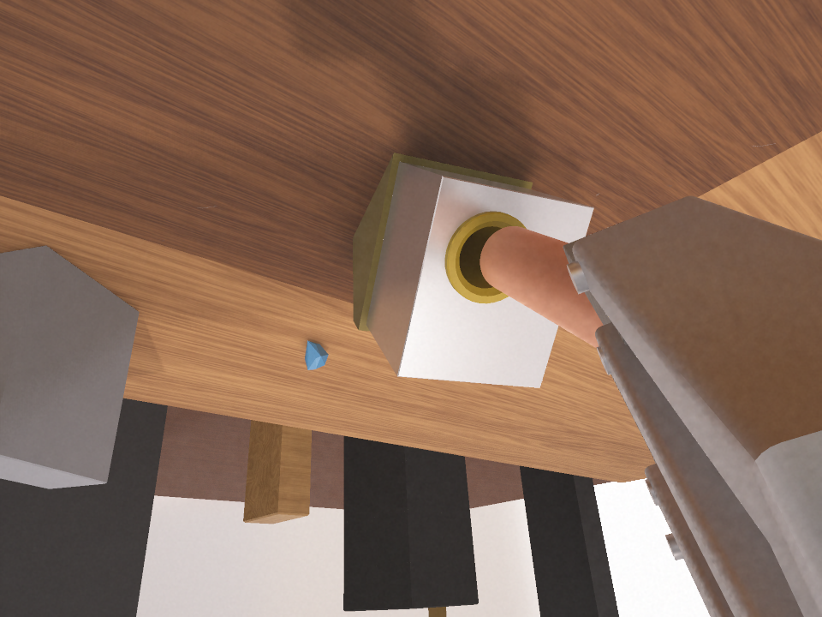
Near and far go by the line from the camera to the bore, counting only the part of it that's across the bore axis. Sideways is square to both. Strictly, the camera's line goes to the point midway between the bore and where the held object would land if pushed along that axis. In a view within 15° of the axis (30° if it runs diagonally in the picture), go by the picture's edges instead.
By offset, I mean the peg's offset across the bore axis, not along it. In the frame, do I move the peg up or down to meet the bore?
down

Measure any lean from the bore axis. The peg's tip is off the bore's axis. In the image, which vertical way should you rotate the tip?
Up

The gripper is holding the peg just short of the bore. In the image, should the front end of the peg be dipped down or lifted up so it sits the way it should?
up

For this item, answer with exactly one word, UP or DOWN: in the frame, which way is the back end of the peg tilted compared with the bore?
UP

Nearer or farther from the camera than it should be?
farther
